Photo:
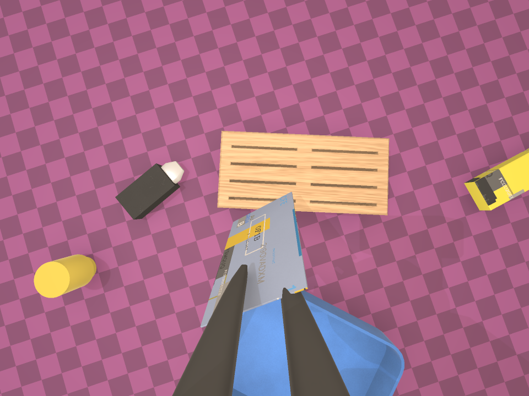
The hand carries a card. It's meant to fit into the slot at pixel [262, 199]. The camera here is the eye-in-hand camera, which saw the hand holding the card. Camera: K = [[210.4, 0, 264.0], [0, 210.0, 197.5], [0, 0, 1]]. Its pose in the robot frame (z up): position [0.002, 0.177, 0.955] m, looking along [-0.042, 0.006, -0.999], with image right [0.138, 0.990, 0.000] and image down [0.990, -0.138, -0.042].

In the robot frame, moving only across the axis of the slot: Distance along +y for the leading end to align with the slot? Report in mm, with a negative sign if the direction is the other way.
1.3

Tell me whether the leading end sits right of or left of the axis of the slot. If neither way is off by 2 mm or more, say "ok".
ok
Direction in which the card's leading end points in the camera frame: [0.04, -0.46, 0.89]
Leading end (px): (261, 207)

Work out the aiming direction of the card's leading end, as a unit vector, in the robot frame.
[-0.49, 0.11, -0.87]

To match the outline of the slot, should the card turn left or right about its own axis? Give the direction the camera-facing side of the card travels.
Right
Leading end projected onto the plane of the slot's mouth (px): (261, 207)
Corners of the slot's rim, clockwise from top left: (229, 196), (295, 199), (294, 202), (229, 199)
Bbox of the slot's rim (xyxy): [229, 196, 295, 202]

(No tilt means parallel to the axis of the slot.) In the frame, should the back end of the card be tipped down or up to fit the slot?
up

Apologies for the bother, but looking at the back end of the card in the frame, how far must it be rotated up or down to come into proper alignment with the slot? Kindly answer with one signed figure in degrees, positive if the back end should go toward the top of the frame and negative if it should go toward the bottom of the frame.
+30°

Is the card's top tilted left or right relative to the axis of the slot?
Left

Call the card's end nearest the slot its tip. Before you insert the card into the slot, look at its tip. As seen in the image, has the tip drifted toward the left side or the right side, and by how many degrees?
The right side, 3 degrees

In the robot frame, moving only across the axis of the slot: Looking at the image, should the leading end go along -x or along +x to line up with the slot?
-x
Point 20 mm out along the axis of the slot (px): (261, 198)

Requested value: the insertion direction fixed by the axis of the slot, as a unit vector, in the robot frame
[0.00, 0.00, -1.00]

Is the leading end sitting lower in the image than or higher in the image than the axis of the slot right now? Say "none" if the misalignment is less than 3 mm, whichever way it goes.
Lower
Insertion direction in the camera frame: [0.00, 0.04, 1.00]
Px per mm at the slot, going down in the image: 1.2

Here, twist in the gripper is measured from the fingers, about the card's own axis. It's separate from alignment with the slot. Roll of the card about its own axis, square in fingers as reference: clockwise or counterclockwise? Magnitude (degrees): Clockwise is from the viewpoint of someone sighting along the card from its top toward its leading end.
Counterclockwise, 32°
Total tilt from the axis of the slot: 30°
